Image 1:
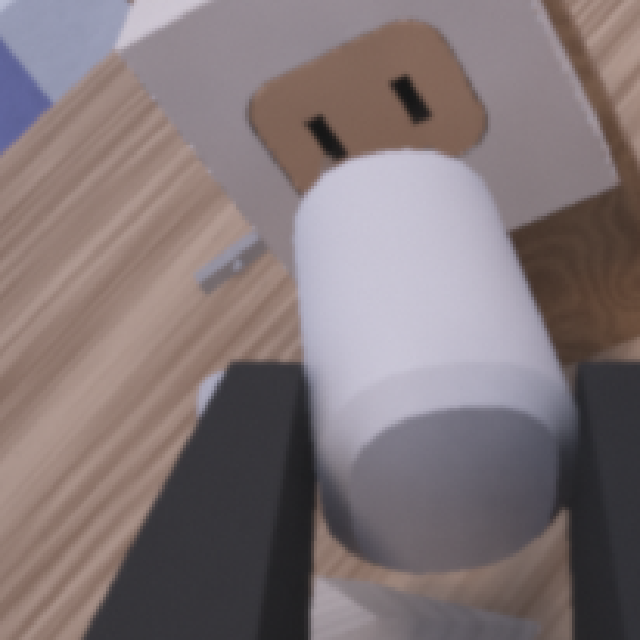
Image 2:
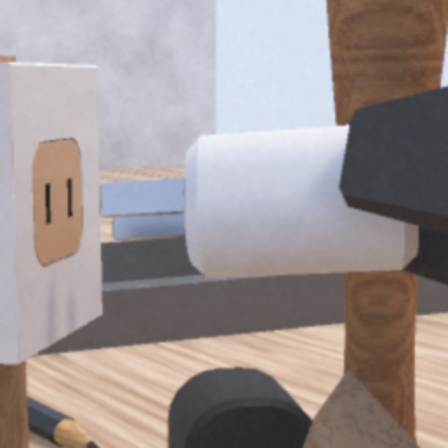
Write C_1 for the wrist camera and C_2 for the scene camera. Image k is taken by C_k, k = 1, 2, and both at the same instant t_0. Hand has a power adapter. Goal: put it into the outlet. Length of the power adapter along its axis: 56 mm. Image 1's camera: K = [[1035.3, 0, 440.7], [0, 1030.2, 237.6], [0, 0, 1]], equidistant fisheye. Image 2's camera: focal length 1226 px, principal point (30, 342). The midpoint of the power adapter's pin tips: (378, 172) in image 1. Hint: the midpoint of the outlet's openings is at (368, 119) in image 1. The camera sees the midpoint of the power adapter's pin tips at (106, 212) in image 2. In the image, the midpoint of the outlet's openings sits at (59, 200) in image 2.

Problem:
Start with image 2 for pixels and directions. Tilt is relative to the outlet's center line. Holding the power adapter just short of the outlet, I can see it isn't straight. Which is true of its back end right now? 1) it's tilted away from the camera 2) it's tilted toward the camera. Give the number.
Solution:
1
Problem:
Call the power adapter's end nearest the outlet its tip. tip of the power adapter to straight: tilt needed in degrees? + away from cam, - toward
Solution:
+6.5°
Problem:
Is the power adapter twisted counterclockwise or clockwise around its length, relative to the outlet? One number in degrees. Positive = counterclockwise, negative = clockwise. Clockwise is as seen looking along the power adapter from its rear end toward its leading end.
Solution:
-25.7
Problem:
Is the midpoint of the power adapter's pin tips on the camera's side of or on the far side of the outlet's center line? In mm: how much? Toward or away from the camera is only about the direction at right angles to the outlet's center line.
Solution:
Far side, 0.2 mm
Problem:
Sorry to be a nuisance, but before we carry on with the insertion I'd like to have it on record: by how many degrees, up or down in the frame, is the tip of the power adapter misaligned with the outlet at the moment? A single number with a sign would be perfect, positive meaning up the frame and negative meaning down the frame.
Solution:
-3.3°
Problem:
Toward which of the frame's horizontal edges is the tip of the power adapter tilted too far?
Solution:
Toward the bottom edge
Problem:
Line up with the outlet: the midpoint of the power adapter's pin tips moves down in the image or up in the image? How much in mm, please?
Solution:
Up, 2.3 mm
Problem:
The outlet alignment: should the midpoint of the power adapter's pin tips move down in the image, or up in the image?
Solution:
Up
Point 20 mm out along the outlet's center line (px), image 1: (372, 210)
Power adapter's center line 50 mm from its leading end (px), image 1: (444, 451)
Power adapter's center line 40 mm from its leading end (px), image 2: (324, 200)
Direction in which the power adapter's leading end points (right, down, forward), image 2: [-0.97, 0.03, 0.25]
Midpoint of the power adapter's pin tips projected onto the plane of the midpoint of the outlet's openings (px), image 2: (59, 212)
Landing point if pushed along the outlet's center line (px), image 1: (376, 132)
